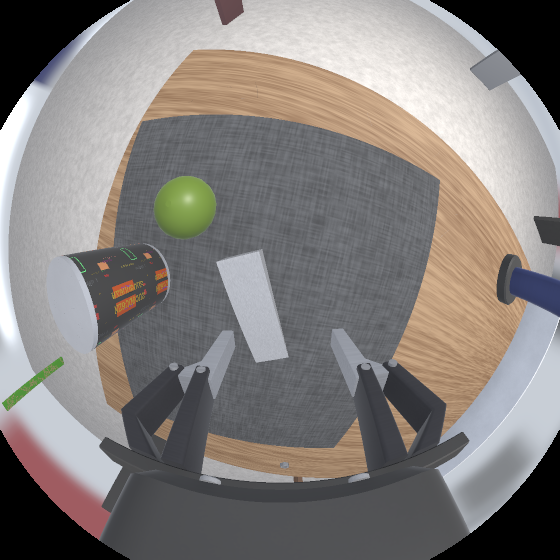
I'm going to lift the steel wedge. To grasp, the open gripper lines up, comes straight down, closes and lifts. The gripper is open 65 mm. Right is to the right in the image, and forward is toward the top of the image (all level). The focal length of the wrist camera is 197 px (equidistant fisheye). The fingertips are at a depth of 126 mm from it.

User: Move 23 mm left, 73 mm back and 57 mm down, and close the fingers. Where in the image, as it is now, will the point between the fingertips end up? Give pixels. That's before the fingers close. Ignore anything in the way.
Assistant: [260, 370]

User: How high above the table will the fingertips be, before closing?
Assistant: 12 mm

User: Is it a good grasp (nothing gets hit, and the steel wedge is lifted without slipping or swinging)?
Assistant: No.
